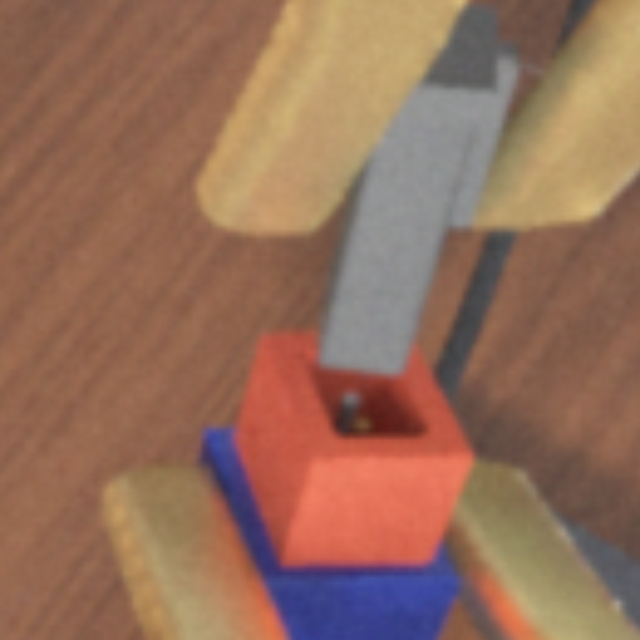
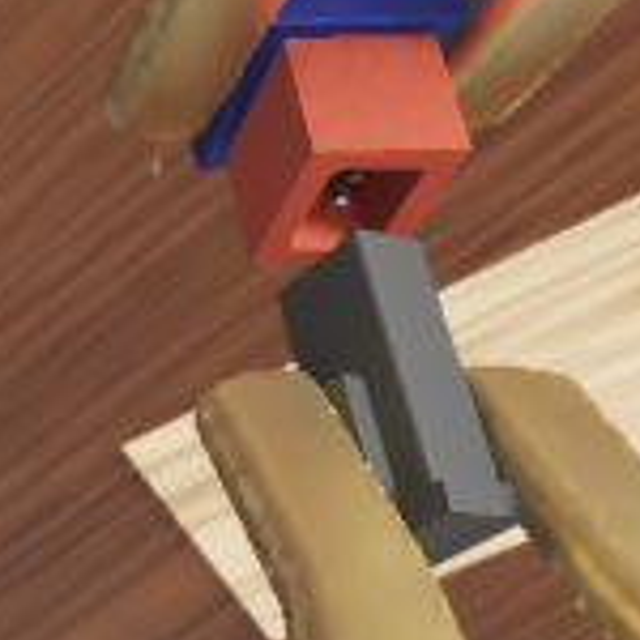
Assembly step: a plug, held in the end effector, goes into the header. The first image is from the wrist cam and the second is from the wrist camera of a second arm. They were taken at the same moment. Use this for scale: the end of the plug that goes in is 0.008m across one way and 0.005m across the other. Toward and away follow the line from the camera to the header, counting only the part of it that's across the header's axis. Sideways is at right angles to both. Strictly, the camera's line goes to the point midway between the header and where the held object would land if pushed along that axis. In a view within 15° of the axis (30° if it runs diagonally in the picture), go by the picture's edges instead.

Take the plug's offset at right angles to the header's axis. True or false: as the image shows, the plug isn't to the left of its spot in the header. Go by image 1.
False
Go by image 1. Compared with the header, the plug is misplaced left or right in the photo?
Left
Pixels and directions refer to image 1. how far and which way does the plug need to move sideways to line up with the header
1.1 mm right
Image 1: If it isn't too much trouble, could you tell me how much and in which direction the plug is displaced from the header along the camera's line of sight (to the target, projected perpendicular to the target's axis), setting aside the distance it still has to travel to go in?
2.4 mm away from the camera
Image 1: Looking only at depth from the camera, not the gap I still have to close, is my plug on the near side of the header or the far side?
It's on the far side.
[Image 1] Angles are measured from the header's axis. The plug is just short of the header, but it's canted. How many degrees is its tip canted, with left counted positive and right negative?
-2°
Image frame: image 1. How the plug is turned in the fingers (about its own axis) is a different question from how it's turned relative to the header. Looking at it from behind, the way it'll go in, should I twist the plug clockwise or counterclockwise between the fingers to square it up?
counterclockwise
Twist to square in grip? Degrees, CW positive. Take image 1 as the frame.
-18°
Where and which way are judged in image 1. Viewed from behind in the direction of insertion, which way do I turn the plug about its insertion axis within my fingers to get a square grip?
Anticlockwise
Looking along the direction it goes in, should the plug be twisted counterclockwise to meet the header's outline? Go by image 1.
Yes.
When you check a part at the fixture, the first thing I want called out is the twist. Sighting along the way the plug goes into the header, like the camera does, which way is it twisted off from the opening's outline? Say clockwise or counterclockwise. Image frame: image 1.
clockwise
